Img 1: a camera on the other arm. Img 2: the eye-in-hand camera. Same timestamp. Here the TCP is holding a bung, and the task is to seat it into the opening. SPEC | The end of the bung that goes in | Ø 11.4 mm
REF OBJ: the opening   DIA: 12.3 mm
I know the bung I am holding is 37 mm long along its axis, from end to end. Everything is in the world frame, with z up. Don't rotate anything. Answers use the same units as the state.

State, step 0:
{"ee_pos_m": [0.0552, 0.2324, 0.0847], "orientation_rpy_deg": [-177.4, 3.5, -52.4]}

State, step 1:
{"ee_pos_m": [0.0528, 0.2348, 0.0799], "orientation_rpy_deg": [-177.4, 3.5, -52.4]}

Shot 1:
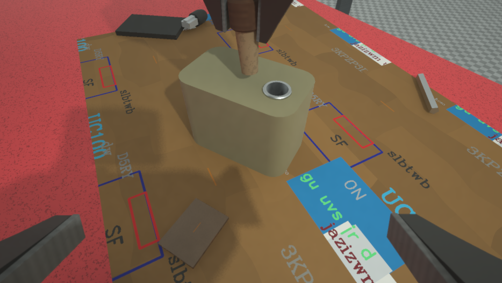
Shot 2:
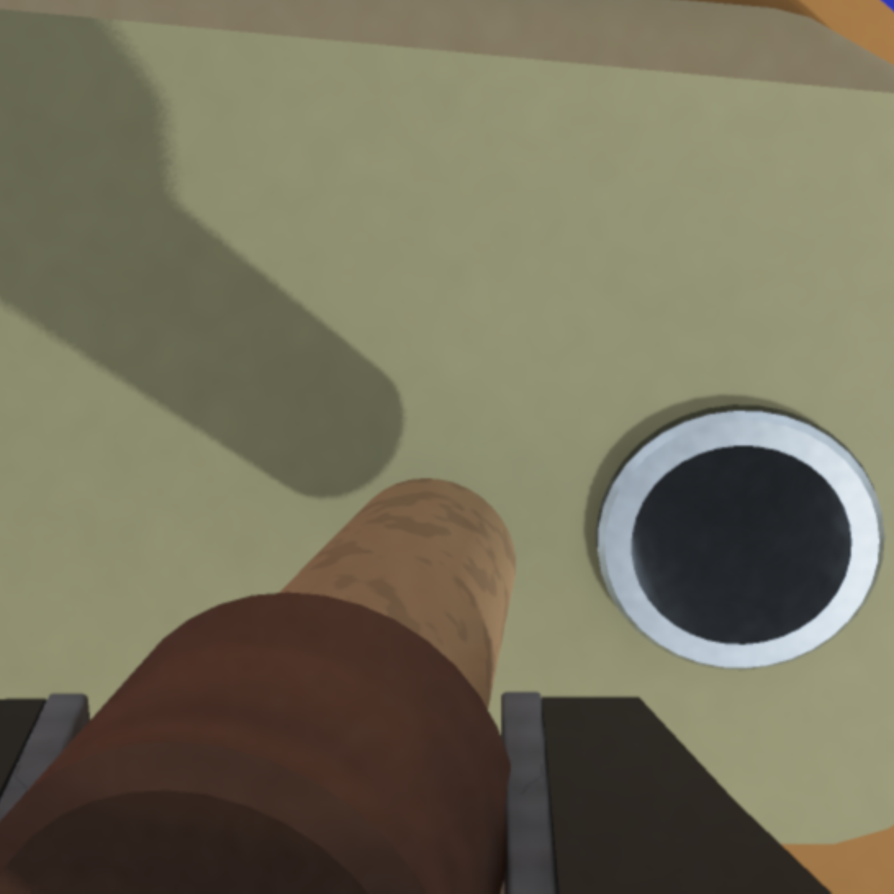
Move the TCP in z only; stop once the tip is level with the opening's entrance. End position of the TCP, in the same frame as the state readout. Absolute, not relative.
[0.0528, 0.2348, 0.0744]
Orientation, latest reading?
[-177.4, 3.5, -52.4]
